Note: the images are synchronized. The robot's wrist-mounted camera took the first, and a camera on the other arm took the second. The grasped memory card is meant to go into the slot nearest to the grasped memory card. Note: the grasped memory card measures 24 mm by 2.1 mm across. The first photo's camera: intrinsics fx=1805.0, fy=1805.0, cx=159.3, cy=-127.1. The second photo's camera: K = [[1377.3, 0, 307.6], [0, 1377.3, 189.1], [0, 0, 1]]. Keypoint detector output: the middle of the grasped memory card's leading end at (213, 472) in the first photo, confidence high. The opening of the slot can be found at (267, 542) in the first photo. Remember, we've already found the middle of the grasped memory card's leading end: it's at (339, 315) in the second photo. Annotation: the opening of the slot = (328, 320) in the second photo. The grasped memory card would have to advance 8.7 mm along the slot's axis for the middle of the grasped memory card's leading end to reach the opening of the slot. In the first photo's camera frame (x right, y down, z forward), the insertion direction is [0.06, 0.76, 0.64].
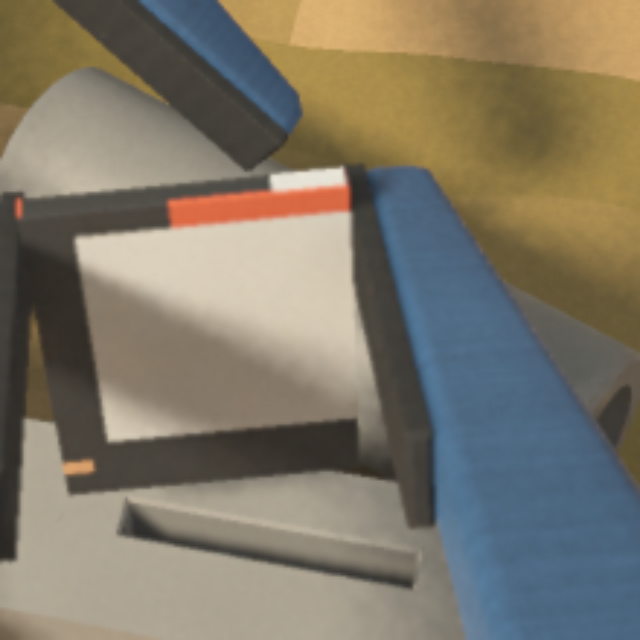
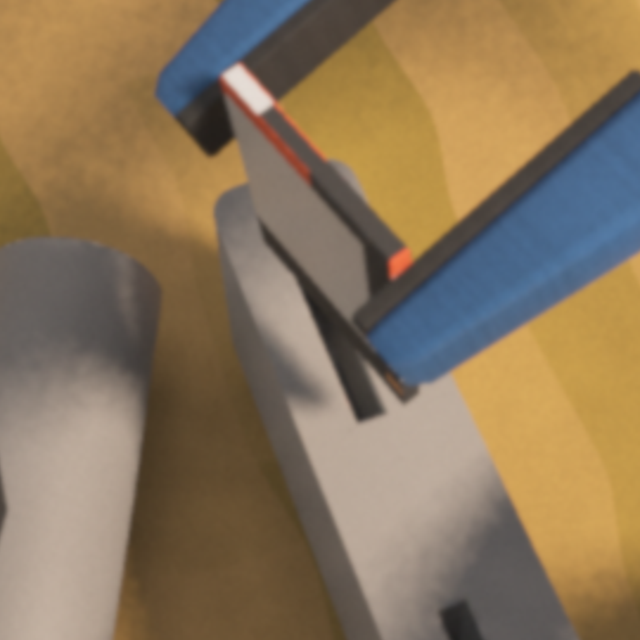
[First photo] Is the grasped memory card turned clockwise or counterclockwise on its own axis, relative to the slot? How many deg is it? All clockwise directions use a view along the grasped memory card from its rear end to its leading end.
16.2 deg counterclockwise
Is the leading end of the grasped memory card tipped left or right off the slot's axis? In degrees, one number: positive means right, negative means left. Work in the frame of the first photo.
1.5
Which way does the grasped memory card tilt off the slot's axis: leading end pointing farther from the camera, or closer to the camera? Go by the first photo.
closer
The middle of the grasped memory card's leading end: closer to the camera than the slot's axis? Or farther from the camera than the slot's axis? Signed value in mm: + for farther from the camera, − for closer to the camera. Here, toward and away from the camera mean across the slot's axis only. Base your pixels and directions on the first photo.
1
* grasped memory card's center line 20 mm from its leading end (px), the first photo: (194, 305)
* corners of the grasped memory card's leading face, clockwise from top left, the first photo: (68, 475), (356, 448), (360, 469), (68, 497)
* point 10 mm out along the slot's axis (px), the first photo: (264, 477)
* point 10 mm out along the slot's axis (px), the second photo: (327, 274)
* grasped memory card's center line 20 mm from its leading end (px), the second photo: (322, 225)
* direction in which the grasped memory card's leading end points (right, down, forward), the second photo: [0.09, 0.49, 0.86]
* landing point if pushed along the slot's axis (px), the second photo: (339, 354)
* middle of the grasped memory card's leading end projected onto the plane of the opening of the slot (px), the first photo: (217, 529)
